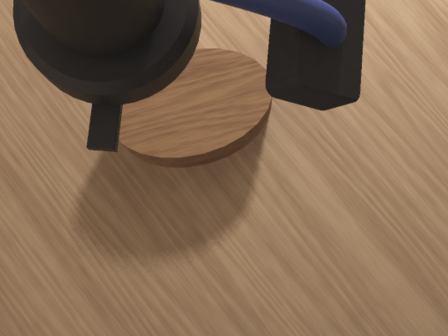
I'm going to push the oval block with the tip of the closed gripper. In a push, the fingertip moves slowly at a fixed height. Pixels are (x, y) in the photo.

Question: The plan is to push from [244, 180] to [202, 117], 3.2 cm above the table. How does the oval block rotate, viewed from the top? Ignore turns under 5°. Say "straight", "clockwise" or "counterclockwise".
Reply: straight
